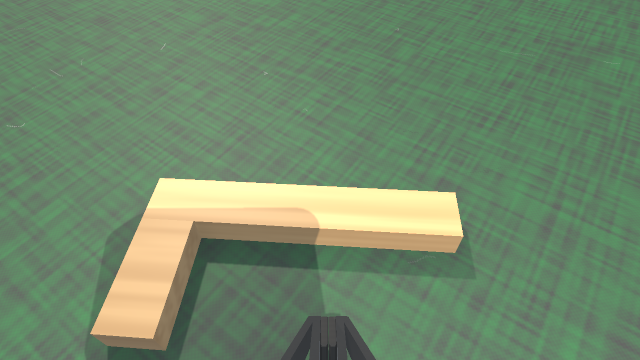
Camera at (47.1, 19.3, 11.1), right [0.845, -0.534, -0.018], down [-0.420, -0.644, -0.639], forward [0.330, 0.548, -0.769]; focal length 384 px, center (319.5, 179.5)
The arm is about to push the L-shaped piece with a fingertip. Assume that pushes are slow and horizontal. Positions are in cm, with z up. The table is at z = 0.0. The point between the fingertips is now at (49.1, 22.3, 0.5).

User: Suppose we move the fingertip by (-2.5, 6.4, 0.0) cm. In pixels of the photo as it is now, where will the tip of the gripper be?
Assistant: (164, 204)

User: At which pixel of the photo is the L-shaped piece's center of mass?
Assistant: (266, 229)

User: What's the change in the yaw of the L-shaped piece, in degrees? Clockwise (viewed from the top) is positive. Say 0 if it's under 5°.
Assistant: 15
